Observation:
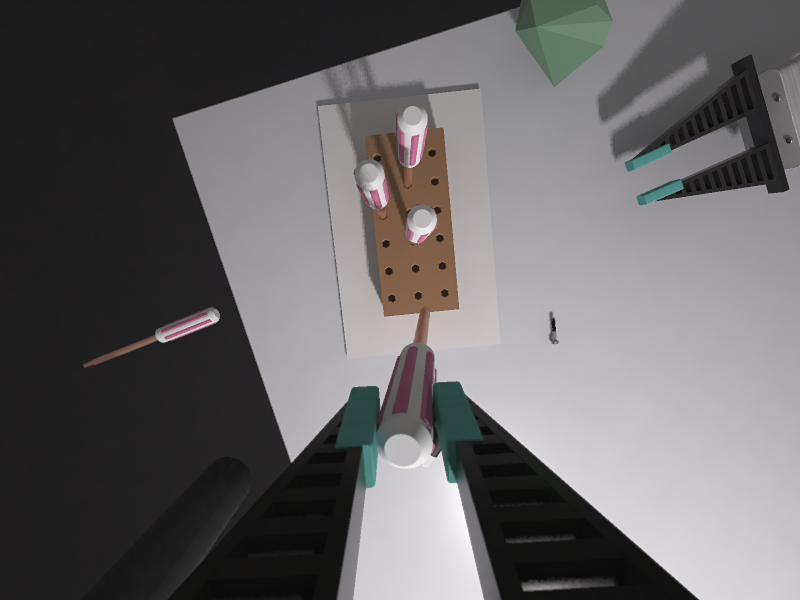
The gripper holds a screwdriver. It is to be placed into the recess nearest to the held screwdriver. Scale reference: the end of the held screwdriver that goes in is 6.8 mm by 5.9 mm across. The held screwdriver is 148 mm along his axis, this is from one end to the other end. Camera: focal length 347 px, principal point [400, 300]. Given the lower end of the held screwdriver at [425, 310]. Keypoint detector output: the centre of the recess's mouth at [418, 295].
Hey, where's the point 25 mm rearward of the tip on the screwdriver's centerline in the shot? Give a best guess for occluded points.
[423, 320]
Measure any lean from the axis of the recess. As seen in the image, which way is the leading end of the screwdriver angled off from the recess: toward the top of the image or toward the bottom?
top
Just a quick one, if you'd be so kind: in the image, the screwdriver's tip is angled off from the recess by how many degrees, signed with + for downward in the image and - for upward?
-7°
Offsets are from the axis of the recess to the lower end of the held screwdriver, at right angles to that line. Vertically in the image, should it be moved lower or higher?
Higher
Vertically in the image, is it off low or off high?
Low
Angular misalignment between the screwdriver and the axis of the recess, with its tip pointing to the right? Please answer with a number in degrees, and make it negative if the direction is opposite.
6
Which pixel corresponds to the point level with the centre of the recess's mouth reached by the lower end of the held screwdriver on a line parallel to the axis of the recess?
[418, 299]
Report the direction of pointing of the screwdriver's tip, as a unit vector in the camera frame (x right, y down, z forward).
[0.11, -0.21, 0.97]
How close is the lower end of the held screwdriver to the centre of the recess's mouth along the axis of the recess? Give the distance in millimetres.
Can't tell exactly from nearly end-on: roughly 82 to 115 mm. A side view would help.
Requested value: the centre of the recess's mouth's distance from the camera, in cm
32.1 cm
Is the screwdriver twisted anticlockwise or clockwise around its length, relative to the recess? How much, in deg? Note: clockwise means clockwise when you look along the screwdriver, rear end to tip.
Unclear from this view: probably between 31° clockwise and 1° anticlockwise. A closer look or another angle would help.
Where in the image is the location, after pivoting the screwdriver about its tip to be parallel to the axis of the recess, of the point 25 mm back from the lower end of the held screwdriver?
[428, 315]
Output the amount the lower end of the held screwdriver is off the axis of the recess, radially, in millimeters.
3.4
